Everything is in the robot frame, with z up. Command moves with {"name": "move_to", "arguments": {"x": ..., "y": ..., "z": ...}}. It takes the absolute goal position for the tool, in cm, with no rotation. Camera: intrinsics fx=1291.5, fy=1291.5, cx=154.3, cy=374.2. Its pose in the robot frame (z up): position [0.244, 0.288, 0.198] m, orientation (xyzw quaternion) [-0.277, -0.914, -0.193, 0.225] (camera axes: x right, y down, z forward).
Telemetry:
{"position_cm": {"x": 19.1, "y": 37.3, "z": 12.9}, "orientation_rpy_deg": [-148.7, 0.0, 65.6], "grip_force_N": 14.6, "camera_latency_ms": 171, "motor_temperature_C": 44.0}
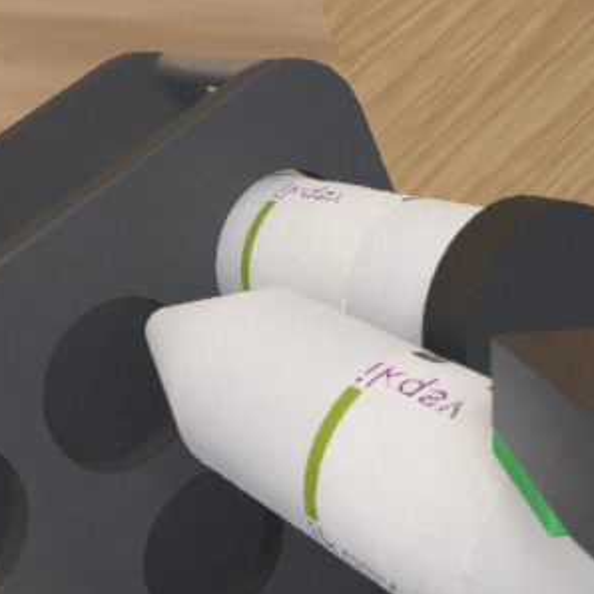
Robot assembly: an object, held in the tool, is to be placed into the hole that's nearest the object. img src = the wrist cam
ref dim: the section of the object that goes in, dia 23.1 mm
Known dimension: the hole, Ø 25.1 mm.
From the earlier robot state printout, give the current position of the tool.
{"x": 19.1, "y": 37.3, "z": 12.9}
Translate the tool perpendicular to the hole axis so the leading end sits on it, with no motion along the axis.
{"name": "move_to", "arguments": {"x": 19.7, "y": 38.1, "z": 12.9}}
